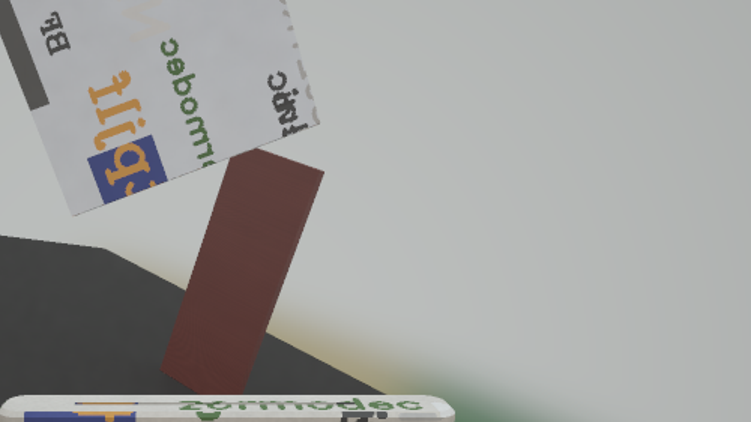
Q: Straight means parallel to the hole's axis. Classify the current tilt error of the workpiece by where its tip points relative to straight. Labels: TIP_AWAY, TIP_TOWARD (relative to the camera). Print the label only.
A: TIP_AWAY
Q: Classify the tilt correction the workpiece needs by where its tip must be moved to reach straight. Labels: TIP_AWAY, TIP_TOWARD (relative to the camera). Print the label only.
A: TIP_TOWARD
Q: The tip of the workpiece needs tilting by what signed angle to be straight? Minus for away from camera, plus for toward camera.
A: +3°
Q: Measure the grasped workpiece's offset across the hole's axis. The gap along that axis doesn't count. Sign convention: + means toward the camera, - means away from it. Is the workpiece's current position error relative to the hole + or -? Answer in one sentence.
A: The error is -.
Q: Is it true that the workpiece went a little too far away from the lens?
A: Yes
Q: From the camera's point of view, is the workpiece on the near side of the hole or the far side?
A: The far side.
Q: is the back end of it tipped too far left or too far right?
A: left
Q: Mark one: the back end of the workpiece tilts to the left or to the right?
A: left
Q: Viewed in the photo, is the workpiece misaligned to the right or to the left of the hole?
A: Left
